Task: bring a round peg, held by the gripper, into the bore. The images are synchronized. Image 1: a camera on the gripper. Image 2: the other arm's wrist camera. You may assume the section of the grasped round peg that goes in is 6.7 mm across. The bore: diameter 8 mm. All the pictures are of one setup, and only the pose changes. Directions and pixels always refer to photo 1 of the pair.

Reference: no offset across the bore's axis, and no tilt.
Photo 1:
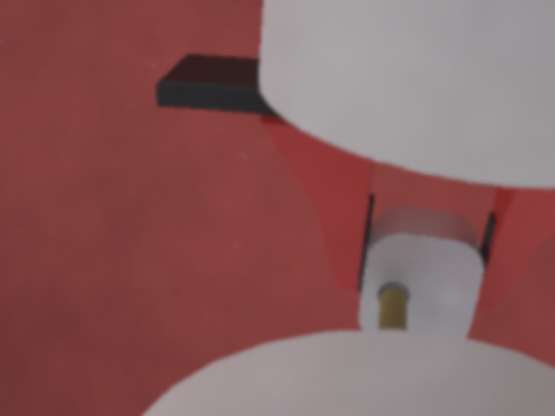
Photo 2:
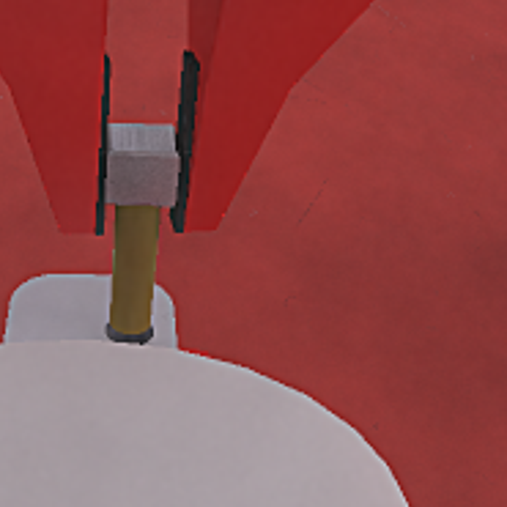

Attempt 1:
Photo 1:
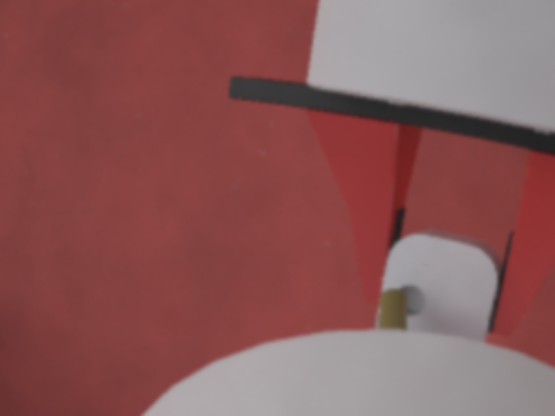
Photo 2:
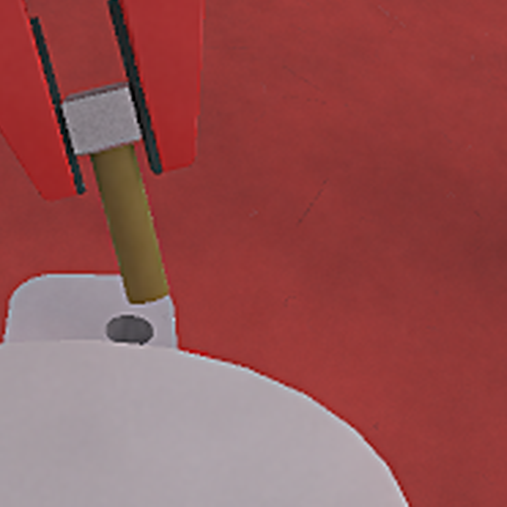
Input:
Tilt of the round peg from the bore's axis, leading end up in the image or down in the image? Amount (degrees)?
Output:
Up, 21°
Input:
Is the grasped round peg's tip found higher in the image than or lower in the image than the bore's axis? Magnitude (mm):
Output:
Higher, 1.5 mm
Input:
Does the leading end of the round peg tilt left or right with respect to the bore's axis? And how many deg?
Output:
Left, 12°
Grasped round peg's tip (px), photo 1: [393, 299]
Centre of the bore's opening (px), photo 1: [410, 300]
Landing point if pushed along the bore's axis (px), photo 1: [401, 294]
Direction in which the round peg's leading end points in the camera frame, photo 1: [0.04, -0.57, 0.82]
